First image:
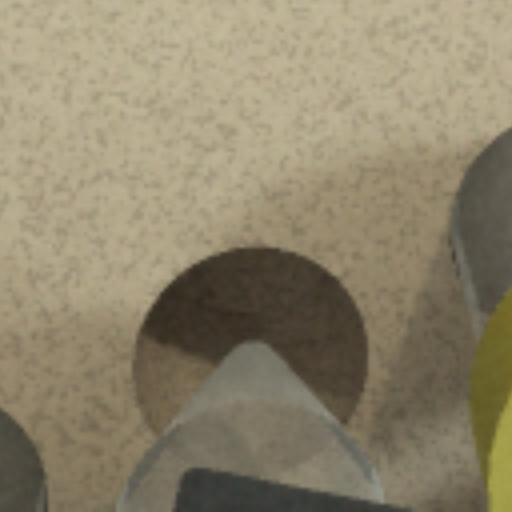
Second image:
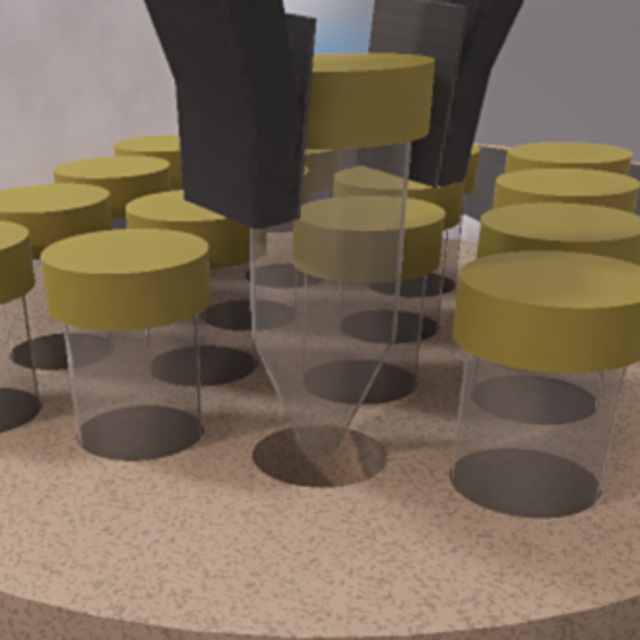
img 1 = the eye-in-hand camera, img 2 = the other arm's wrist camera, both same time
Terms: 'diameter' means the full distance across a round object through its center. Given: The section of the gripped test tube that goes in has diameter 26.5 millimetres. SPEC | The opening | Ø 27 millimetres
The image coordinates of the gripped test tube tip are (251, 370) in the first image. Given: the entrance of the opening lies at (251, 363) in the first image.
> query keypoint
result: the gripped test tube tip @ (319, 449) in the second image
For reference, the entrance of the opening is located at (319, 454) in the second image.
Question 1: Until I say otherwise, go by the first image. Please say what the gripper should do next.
It's lined up and straight, so guide it straight in.
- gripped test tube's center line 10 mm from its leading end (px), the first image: (251, 433)
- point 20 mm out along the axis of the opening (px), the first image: (250, 496)
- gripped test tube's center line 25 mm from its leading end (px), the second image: (323, 328)
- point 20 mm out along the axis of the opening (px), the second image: (322, 360)
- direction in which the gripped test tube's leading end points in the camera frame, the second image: [0.03, 0.85, 0.53]
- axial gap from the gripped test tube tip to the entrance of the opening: 1.2 mm
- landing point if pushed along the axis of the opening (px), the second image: (319, 454)
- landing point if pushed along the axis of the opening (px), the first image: (251, 363)
